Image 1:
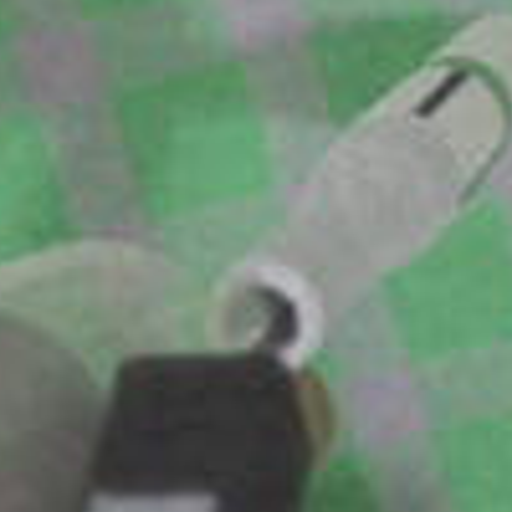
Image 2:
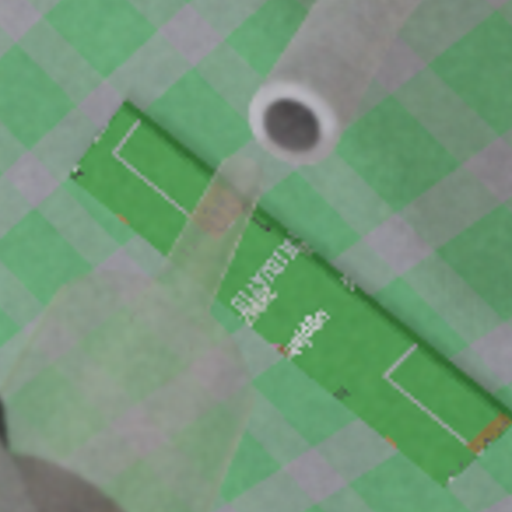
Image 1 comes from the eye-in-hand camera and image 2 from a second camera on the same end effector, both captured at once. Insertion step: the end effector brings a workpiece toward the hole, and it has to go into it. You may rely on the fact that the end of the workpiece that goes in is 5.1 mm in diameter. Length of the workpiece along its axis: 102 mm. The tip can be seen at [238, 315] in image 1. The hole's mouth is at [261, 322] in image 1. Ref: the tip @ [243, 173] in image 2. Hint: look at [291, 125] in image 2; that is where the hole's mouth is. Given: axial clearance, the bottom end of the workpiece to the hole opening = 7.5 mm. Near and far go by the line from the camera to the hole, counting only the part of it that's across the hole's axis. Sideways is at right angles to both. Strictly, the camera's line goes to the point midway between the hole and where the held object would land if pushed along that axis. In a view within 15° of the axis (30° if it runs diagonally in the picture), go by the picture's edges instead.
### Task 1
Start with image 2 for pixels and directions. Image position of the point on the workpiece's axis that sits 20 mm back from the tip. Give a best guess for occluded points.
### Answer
[162, 331]
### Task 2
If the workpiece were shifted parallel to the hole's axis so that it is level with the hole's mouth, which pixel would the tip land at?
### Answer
[269, 131]
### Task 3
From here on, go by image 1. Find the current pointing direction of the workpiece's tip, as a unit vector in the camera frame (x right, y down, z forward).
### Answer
[0.09, -0.13, 0.99]
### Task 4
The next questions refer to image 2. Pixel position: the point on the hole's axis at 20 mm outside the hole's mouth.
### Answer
[218, 247]
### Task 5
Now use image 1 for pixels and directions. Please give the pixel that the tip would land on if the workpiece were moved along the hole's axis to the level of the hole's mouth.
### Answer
[263, 290]
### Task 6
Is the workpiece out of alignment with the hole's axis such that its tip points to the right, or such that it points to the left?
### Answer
right
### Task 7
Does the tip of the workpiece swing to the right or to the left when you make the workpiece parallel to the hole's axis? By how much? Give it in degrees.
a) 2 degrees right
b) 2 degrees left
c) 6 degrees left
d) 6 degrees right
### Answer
c
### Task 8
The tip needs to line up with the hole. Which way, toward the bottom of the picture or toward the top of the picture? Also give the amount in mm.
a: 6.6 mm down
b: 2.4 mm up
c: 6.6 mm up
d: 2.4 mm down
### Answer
d
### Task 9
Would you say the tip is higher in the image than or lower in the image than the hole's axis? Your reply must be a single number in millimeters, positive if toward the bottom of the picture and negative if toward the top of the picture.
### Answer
-2.4
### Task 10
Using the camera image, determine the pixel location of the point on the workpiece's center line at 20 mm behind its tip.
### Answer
[127, 373]
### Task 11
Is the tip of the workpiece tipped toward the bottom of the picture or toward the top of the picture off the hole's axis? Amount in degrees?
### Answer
4 degrees down
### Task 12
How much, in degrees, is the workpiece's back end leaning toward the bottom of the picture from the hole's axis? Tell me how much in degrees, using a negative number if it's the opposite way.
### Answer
-4
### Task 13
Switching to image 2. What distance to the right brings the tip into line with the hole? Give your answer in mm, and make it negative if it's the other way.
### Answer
+1.4
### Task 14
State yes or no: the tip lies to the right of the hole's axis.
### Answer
no
